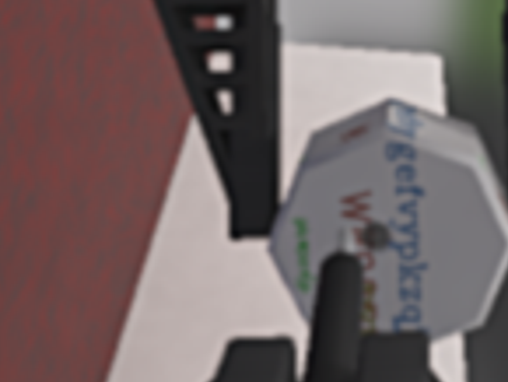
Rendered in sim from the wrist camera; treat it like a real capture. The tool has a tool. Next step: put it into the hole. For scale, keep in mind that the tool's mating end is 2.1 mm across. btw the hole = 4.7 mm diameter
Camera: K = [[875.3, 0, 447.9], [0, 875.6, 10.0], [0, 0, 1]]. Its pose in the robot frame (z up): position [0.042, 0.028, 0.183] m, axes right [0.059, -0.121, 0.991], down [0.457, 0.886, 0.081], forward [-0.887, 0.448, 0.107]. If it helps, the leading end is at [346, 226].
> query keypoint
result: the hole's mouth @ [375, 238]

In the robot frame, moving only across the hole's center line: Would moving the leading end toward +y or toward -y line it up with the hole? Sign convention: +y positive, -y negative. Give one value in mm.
1.6
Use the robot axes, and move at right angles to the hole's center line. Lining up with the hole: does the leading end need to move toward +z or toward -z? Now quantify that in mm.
+z, 4.5 mm
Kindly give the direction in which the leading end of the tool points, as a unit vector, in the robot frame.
[-0.95, 0.32, 0.02]
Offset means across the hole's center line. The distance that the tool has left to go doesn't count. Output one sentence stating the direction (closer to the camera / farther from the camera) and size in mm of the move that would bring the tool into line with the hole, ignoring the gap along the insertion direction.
Move it 1.4 mm farther from the camera.
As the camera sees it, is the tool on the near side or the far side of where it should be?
the near side
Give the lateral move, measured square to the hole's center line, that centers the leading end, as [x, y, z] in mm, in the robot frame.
[0.8, 1.6, 4.5]
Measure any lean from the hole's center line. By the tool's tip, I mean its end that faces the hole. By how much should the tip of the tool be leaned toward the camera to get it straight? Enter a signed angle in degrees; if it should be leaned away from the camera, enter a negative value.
3°
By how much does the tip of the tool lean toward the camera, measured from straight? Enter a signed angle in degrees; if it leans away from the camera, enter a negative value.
-3°
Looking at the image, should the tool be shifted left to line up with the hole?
No
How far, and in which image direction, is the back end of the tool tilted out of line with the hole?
3° to the right
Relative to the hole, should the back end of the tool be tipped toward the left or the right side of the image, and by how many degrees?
Toward the left side, 3 degrees
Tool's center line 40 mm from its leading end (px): [331, 372]
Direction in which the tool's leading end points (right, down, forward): [-0.08, -0.14, 0.99]
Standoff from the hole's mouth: 0.4 mm
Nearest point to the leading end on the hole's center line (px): [374, 239]
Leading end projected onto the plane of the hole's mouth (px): [346, 224]
